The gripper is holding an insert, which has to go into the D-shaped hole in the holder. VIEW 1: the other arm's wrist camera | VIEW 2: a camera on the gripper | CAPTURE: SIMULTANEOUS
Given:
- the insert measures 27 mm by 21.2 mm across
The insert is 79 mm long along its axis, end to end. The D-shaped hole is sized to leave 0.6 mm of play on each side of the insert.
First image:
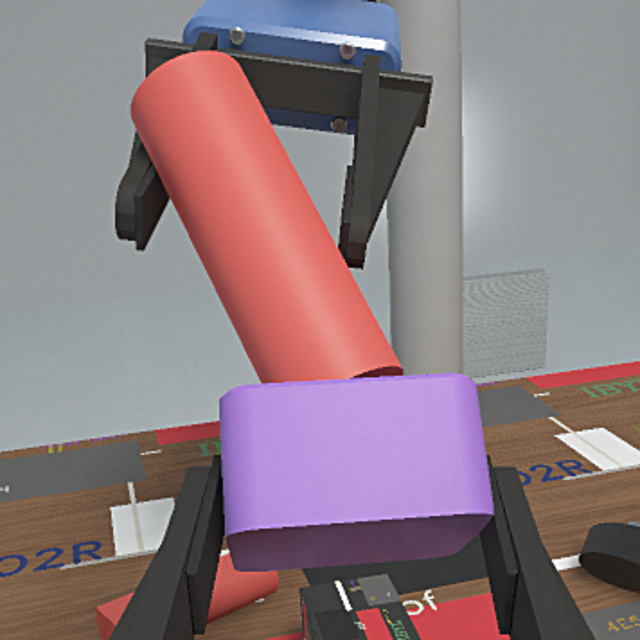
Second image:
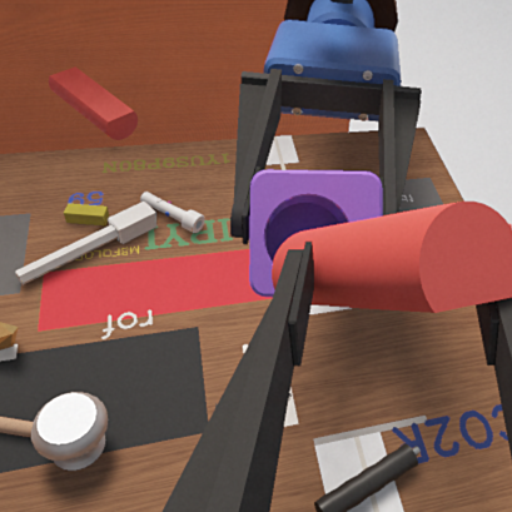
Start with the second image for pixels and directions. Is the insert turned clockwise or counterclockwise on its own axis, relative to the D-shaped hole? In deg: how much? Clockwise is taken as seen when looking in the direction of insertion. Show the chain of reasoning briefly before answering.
Across its tip, its midline runs from (308, 239) to (316, 307)
Matched to the D-shaped hole, that would run from (312, 239) to (312, 307)
So it's rolled about 7° counterclockwise
Final answer: counterclockwise, 7 degrees
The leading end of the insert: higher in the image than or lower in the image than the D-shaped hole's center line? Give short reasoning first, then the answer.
Tip at (312, 273), D-shaped hole at (308, 237)
Gap along the axis ≈ 7.8 mm
Pushed straight in, it lands at (311, 273)
Its miss has a component of 35.8 px down in the image
Scale that way ≈ 3.07 px/mm
Offset = 35.8 / 3.07 = 11.7 mm
Final answer: lower
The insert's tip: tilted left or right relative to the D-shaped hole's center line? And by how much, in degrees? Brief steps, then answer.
Tip at (312, 273)
50 mm back along its center line: (397, 269)
If it were straight, that would be at (324, 273)
The difference has a component of 74.9 px right
At about 4.14 px/mm, that's 74.9 / 4.14 = 18.1 mm
Its tail end leans asin(18.1 / 50) = 21° that way, so its tip points left
Final answer: left, 21 degrees
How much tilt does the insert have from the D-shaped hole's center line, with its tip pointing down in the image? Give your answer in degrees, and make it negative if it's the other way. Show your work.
Tip at (312, 273)
50 mm back along its center line: (397, 269)
If it were straight, that would be at (324, 273)
The difference has a component of 3.6 px up in the image
At about 4.2 px/mm, that's 3.6 / 4.2 = 0.9 mm
Its tail end leans asin(0.9 / 50) = 1° that way, so its tip points down in the image
Final answer: 1
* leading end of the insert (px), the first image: (344, 401)
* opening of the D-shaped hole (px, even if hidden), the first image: (357, 418)
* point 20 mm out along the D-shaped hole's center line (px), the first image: (347, 321)
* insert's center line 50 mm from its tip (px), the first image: (241, 202)
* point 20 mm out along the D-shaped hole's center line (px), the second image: (312, 233)
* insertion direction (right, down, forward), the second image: [-0.16, 0.10, 0.98]
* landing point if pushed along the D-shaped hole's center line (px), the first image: (347, 437)
